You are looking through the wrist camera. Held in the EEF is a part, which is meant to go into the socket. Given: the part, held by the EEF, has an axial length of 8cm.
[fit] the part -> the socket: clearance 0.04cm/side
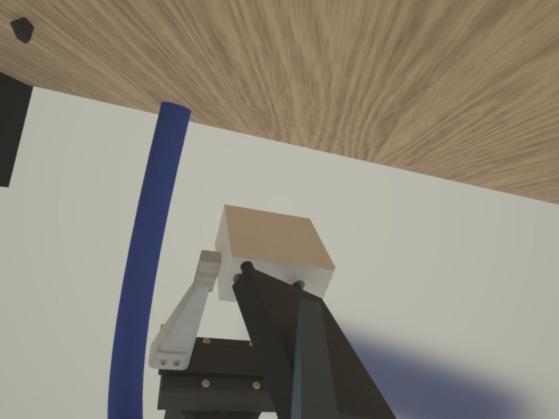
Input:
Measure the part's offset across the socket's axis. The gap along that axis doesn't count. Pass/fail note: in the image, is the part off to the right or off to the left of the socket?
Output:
Off to the right
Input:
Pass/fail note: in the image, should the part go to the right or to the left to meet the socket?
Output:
To the left
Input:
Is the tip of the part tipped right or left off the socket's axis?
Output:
left
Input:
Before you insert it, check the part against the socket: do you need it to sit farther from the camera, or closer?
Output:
Farther
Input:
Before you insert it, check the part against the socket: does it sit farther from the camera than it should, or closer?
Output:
Closer
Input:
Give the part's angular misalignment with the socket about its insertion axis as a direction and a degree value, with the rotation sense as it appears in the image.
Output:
clockwise 22 deg
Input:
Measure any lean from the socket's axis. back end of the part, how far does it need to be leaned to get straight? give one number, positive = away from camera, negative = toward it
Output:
-4°
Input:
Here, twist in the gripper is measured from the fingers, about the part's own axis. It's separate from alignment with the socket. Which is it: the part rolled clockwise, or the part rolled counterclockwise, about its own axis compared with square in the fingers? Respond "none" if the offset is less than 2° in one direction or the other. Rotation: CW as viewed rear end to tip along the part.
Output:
clockwise
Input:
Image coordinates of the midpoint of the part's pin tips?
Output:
[271, 276]
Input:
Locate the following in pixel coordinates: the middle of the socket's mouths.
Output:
[269, 282]
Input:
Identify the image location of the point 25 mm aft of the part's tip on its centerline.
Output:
[288, 311]
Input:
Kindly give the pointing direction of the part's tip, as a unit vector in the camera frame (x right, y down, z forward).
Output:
[-0.32, -0.47, 0.82]
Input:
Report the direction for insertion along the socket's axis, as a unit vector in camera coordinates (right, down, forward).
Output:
[-0.18, -0.45, 0.87]
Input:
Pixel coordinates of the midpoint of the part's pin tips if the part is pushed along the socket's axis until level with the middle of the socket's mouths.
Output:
[269, 270]
